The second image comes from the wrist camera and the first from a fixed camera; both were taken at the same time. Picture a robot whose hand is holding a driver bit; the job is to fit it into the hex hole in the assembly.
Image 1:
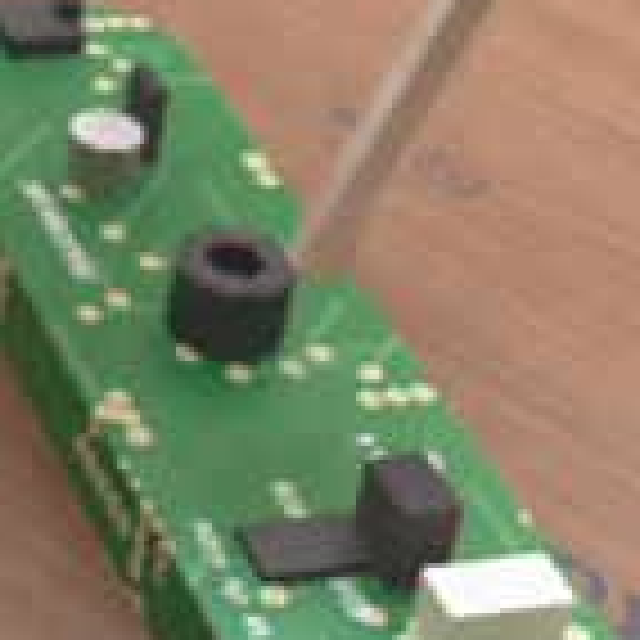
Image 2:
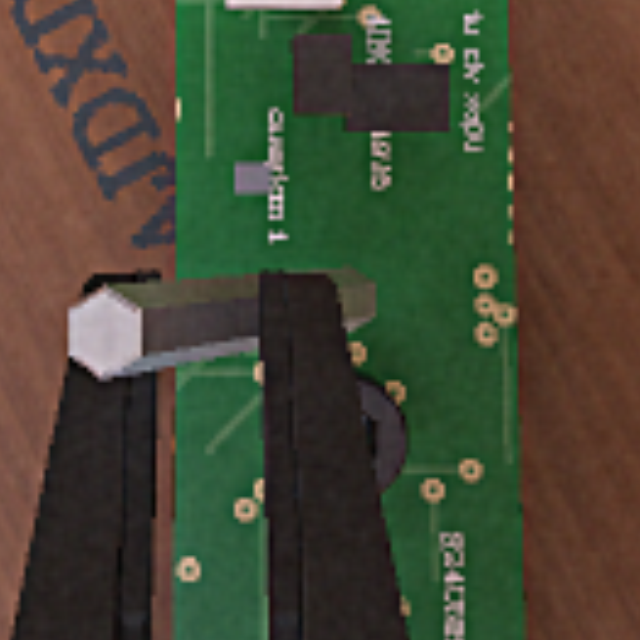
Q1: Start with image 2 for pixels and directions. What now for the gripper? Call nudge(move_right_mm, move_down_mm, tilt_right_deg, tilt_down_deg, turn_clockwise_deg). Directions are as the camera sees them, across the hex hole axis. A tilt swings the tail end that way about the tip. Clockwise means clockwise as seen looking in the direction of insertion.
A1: nudge(0.0, 12.5, 19, 2, 0)
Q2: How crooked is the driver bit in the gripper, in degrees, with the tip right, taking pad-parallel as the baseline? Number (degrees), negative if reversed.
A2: 18.5
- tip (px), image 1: (310, 269)
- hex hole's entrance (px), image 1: (237, 258)
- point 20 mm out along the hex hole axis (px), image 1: (275, 63)
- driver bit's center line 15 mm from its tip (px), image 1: (396, 123)
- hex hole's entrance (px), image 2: (347, 439)
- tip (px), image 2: (351, 298)
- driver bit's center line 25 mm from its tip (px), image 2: (266, 310)
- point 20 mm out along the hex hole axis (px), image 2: (365, 474)
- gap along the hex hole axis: 7.5 mm
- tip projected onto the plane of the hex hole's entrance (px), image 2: (345, 293)
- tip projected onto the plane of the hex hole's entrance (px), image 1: (294, 342)
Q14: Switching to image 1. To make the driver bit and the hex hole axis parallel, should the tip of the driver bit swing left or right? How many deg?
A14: 16.8° right
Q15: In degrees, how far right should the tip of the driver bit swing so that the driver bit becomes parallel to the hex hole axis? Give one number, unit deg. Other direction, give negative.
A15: 16.8
